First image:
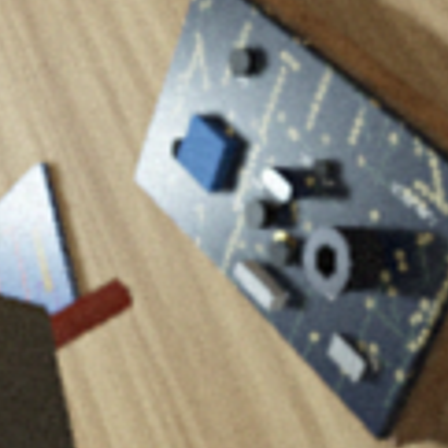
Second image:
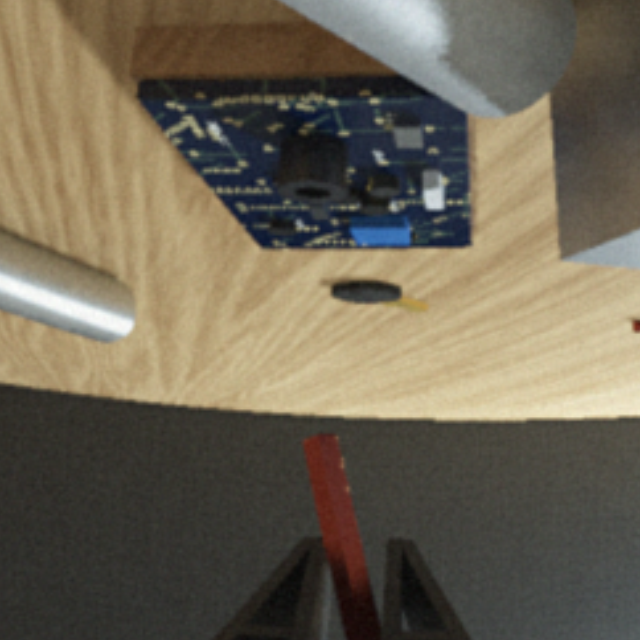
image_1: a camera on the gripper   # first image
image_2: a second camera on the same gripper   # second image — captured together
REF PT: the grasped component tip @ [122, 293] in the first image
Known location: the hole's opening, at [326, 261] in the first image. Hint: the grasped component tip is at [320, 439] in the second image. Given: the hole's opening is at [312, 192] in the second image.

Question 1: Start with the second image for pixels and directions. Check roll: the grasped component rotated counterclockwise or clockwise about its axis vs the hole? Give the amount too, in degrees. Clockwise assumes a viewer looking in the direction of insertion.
Can't tell exactly from this view: probably between 10° clockwise and 19° counterclockwise. A closer look or another angle would help.
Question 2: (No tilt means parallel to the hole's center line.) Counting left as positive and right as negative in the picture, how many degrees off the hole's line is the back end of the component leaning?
-12°
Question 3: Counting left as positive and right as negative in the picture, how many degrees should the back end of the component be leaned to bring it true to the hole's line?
12°
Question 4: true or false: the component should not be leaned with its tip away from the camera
true
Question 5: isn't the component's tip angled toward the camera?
no
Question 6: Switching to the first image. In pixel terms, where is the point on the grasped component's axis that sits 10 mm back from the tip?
[64, 326]
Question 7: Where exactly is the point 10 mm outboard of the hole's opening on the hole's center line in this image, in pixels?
[272, 265]
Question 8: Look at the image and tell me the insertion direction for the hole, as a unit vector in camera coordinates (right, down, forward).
[0.82, -0.03, 0.58]
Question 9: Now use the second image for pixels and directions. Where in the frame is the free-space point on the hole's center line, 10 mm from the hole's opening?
[309, 261]
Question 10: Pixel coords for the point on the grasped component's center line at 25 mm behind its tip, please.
[361, 622]
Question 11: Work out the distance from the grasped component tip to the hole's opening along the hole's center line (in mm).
34 mm
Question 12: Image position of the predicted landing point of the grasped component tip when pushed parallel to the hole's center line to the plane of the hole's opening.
[327, 191]
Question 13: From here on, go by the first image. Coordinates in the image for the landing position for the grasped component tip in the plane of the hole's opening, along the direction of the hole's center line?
[323, 275]
